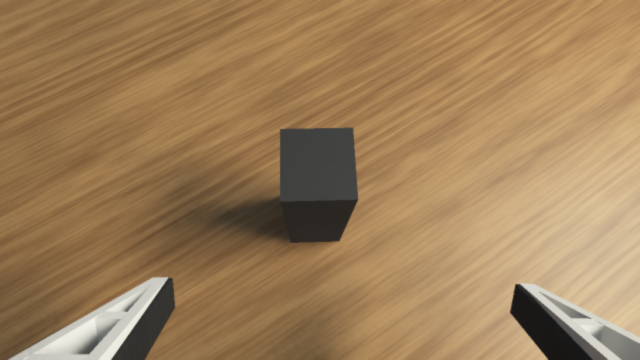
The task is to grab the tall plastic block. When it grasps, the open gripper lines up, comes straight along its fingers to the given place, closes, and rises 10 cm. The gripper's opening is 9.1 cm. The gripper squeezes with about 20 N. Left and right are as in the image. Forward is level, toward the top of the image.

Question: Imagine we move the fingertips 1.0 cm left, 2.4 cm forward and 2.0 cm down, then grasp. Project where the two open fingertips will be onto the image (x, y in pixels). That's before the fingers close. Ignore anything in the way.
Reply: [174, 219] and [442, 225]

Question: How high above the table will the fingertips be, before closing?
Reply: 3.2 cm

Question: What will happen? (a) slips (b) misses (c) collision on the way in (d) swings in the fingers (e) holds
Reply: e

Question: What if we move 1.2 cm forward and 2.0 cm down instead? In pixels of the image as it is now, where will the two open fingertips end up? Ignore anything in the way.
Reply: [199, 256] and [475, 262]

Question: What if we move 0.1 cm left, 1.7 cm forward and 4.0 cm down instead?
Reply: [211, 250] and [449, 254]
